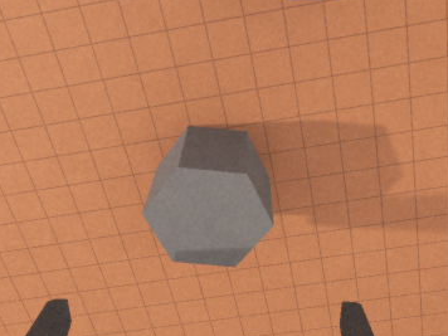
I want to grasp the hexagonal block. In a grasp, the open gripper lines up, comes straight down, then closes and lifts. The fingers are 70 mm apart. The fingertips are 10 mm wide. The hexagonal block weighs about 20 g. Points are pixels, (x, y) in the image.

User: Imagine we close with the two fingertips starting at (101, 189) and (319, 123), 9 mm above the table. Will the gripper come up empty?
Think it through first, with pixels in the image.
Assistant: Way in: clear.
The fingers overlap it by 16 mm from their tips.
Width at the pads: 31 mm
Once gripped, the pads press on it head-on.
Weight: about 20 g
Center of mass: (211, 194), 11 mm horizontally from the middle of where it's gripped
The pads can hold that.
Answer: No
